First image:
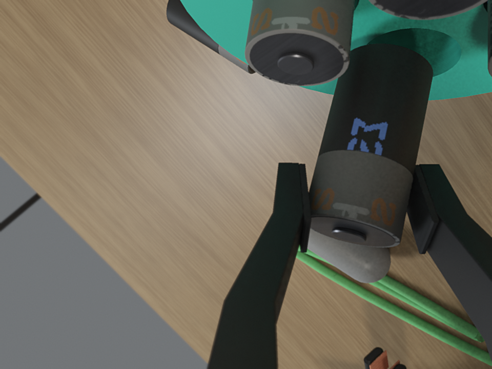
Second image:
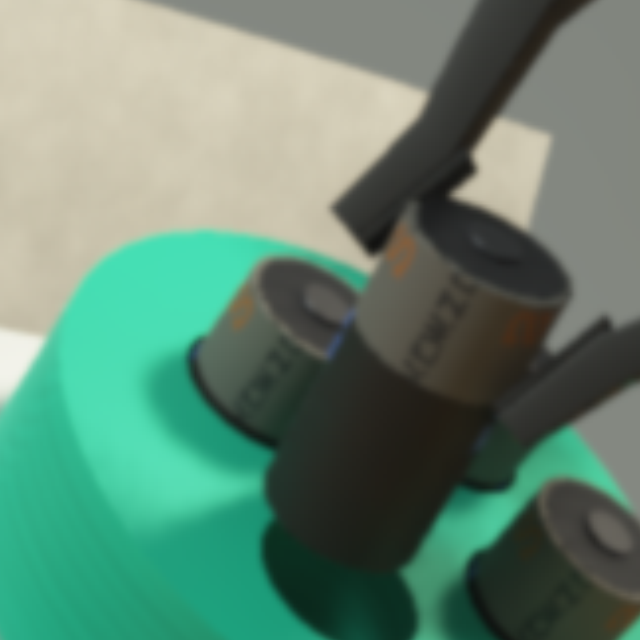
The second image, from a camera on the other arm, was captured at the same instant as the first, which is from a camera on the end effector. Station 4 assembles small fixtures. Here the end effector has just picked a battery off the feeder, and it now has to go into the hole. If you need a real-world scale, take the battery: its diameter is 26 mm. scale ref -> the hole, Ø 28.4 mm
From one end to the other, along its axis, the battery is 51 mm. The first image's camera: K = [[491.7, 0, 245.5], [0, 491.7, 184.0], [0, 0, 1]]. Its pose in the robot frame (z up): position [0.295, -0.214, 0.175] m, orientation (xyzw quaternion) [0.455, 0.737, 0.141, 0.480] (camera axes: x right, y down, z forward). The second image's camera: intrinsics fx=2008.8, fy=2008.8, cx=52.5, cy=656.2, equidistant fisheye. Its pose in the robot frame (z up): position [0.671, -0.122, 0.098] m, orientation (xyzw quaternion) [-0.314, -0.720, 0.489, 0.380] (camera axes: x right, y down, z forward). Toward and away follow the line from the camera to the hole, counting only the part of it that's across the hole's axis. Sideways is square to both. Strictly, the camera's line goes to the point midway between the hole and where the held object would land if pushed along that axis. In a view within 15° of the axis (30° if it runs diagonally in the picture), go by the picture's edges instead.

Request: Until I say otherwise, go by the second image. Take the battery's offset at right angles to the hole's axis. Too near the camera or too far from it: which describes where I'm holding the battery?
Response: Too far from it.
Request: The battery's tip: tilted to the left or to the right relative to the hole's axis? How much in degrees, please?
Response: 8 degrees right
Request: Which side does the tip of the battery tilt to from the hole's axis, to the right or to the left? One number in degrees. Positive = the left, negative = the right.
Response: -8
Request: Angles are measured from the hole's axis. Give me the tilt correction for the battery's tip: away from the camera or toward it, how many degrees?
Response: Away from the camera, 2°
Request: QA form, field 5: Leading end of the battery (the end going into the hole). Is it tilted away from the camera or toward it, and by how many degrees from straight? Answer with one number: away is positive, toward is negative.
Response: -2°
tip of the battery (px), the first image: (386, 69)
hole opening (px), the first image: (409, 56)
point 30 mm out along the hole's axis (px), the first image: (404, 149)
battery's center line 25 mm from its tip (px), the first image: (368, 147)
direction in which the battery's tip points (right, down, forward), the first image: [0.27, -0.92, 0.28]
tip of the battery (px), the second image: (339, 515)
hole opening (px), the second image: (340, 582)
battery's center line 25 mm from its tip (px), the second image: (413, 386)
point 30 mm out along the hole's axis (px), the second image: (450, 449)
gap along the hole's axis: 7 mm
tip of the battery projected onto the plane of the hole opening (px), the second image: (316, 544)
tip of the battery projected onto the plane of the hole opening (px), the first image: (387, 49)
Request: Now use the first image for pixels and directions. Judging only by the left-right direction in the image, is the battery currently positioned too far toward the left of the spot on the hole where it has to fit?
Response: Yes
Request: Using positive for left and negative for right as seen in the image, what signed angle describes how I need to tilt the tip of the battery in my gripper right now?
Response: 8°
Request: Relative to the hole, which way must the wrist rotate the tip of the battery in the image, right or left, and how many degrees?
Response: Left, 8 degrees
